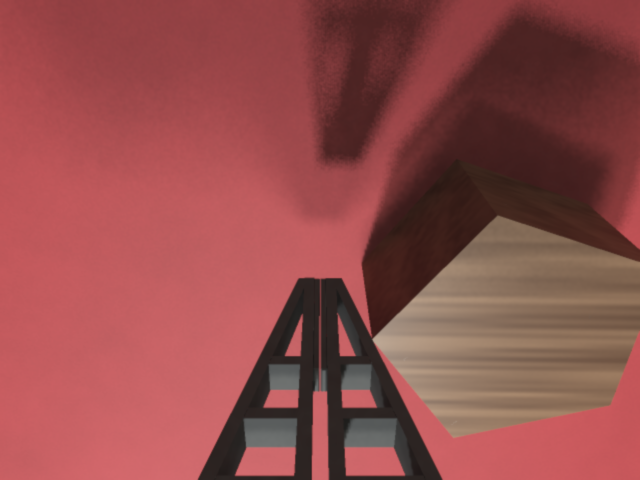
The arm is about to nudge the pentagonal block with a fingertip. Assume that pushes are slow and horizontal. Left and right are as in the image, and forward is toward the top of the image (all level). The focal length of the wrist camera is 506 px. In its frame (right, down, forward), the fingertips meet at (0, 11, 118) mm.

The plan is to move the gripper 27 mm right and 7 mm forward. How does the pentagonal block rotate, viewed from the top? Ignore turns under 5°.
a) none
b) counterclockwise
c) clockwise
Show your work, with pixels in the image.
The push goes from (320, 288) to (438, 263).
In the image, it goes mostly right.
The center of mass is at (494, 298). Projected to the push's height, it's at (504, 317).
The push's line passes above the center of mass.
Pushing right, above the center of mass, turns it clockwise.
Answer: c
